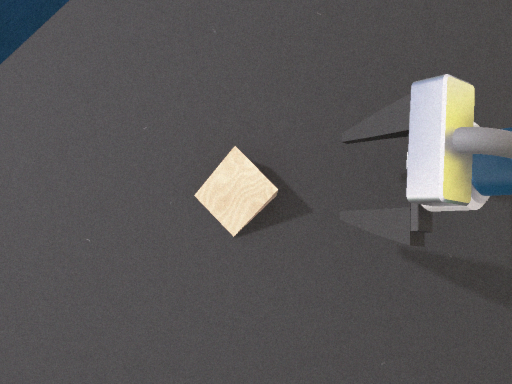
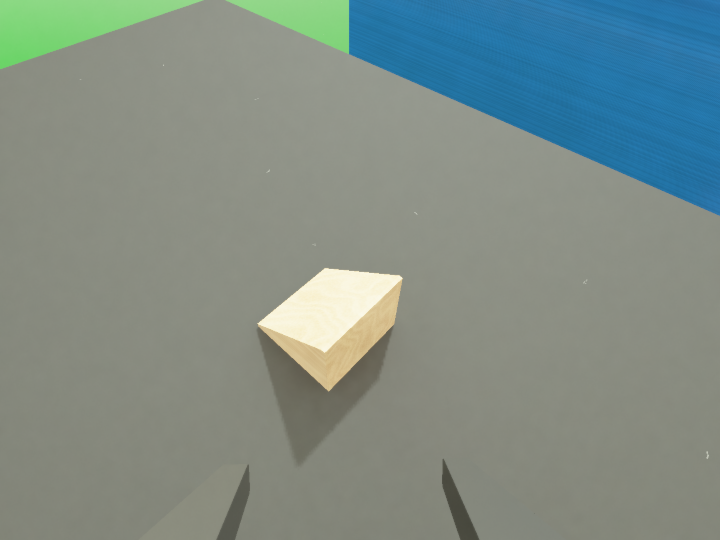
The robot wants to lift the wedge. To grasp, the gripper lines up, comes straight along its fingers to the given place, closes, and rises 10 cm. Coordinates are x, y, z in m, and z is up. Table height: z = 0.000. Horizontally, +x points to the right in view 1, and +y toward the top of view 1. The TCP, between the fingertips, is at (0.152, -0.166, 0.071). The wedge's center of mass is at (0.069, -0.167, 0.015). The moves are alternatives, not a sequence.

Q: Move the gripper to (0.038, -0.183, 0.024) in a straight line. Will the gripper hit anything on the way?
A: Yes.

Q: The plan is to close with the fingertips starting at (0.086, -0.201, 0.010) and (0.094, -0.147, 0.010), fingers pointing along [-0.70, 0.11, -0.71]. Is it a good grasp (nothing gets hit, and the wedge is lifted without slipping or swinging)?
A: No
